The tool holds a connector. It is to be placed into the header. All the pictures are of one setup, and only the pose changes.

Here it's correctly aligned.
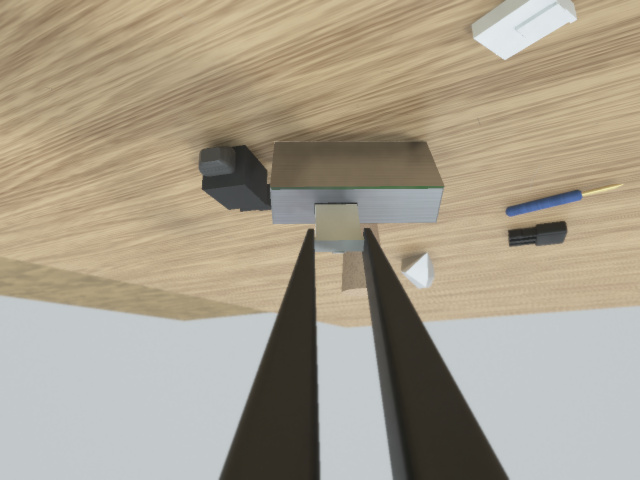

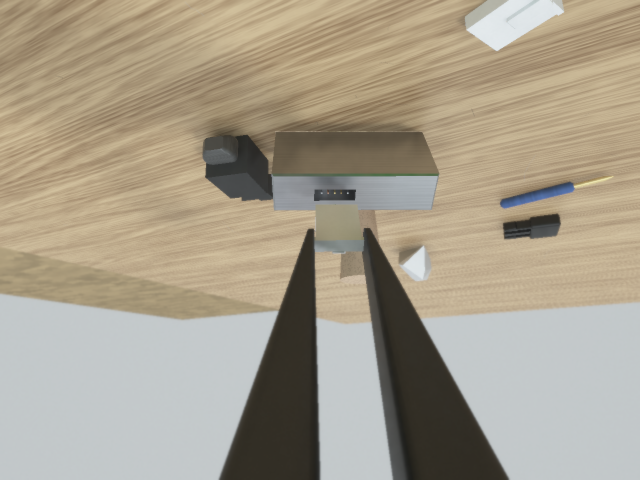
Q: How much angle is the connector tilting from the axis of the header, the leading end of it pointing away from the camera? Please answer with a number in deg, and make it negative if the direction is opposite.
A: 0

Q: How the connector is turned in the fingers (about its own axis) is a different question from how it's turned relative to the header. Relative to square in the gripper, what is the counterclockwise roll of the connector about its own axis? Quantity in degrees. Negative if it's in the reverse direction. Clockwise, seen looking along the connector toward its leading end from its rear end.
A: 0
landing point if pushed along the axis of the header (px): (334, 195)

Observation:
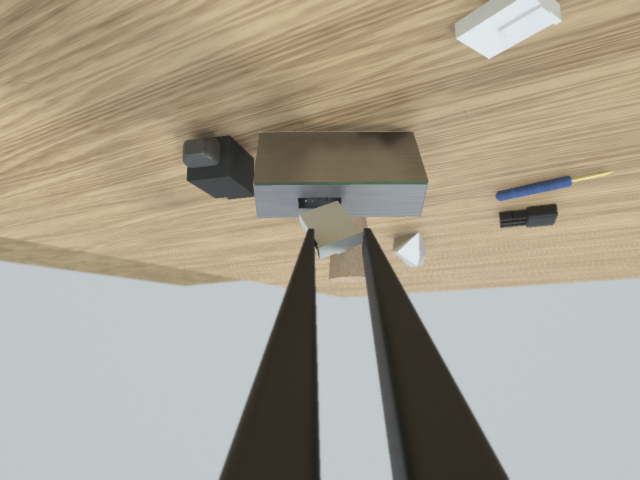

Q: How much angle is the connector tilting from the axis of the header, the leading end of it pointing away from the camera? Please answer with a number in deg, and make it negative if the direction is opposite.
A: 5

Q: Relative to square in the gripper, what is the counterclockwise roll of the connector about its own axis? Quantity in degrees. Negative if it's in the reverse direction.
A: 7
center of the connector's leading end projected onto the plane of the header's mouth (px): (318, 206)

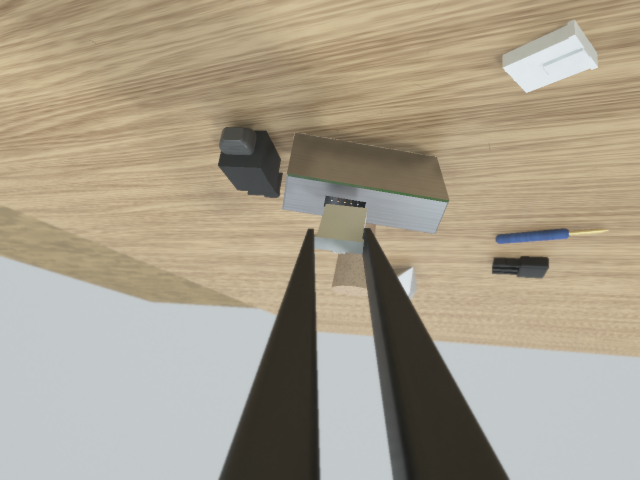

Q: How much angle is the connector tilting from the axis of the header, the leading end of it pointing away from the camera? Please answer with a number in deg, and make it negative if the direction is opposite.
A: 2

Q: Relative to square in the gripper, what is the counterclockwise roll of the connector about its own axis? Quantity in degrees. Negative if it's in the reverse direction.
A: 0
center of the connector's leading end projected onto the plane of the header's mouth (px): (346, 197)

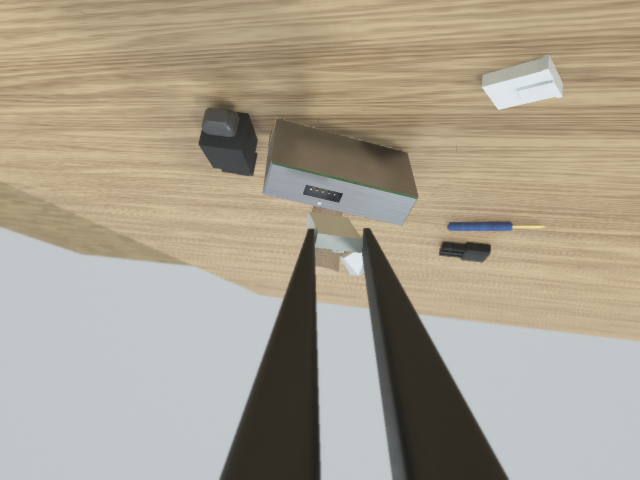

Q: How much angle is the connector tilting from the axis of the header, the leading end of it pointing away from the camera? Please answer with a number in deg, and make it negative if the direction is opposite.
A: 19

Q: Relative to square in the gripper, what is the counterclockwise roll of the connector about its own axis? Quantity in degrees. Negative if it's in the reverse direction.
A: -13
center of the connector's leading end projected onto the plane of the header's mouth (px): (325, 186)

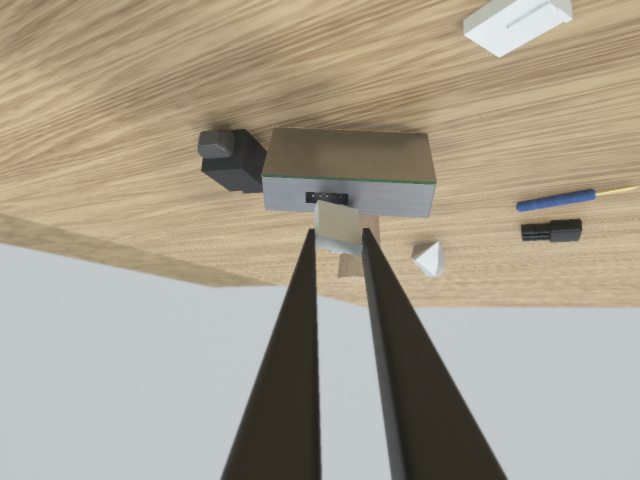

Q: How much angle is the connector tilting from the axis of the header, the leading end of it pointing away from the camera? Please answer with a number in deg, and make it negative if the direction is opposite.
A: 3

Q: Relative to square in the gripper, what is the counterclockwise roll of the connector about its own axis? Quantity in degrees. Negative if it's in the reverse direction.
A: -17
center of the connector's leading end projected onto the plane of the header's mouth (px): (336, 203)

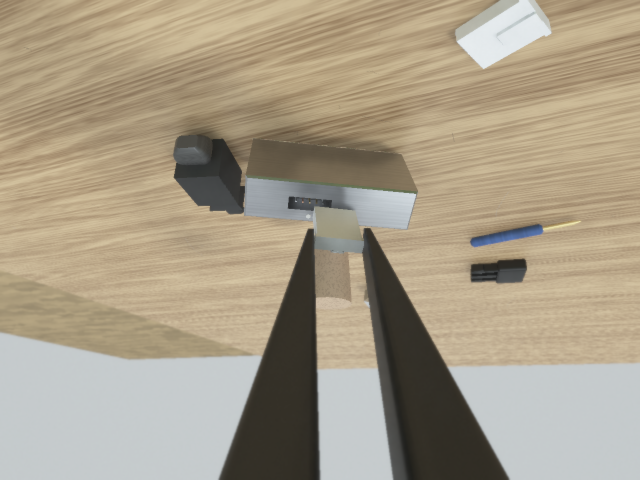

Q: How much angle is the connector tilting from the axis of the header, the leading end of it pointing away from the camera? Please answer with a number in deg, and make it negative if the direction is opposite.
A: 1

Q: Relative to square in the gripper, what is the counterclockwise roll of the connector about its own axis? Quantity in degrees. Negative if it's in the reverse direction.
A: -9
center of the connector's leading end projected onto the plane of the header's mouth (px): (333, 212)

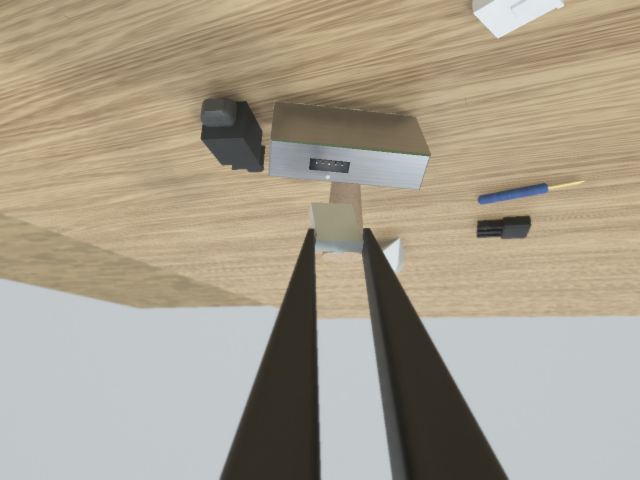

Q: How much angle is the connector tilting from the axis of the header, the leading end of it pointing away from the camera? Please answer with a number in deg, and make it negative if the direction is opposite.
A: -3

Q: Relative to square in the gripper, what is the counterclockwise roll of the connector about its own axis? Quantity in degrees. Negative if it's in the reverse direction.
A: -8
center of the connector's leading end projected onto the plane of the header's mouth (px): (328, 177)
